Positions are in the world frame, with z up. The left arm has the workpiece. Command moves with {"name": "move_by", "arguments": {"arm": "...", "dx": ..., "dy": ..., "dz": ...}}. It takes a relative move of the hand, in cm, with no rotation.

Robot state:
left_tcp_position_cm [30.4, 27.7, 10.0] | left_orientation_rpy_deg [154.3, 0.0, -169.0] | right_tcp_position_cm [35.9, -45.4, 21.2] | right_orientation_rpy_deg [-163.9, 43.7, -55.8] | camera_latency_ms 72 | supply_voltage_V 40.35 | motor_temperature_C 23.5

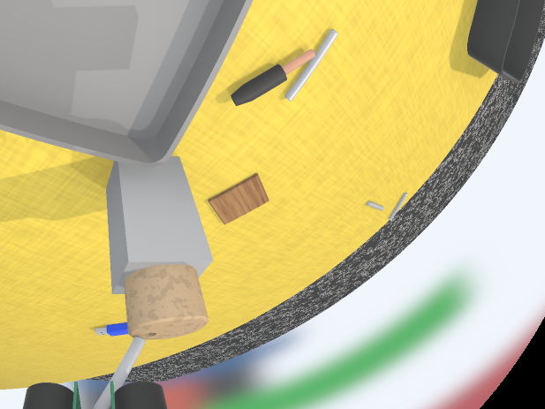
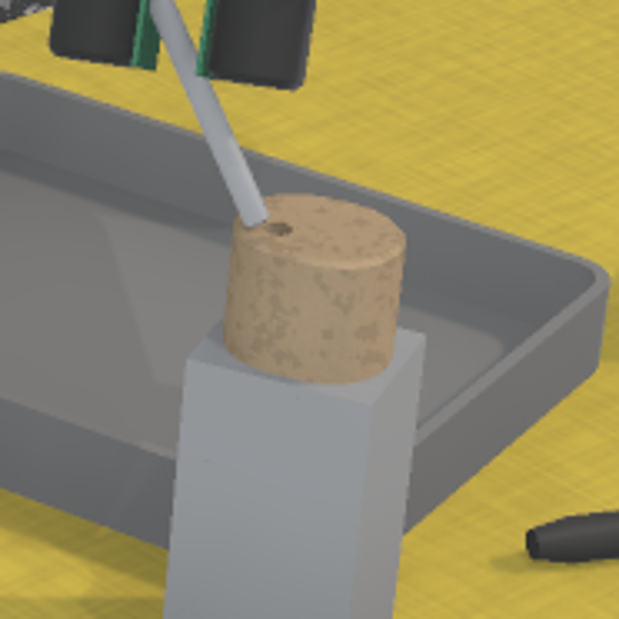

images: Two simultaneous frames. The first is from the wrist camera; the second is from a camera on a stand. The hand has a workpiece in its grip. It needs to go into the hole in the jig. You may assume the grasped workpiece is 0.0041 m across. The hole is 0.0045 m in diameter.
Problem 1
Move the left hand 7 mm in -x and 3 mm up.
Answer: {"name": "move_by", "arguments": {"arm": "left", "dx": -0.7, "dy": 0.0, "dz": 0.3}}
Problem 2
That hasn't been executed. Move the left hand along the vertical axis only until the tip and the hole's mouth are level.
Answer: {"name": "move_by", "arguments": {"arm": "left", "dx": 0.0, "dy": 0.0, "dz": -0.1}}
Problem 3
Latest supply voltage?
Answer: 40.35 V
